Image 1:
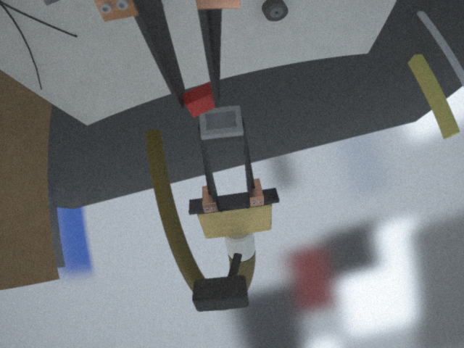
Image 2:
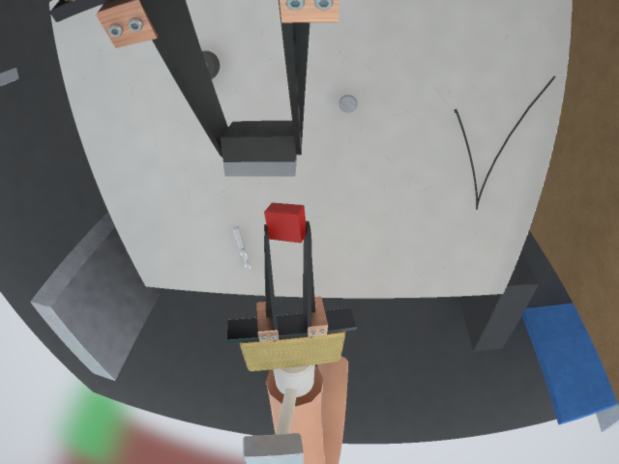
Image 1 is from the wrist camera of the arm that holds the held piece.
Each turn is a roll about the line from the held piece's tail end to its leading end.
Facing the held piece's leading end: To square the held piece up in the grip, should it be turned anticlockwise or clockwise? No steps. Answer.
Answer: Anticlockwise
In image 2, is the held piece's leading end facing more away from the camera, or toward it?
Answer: Toward
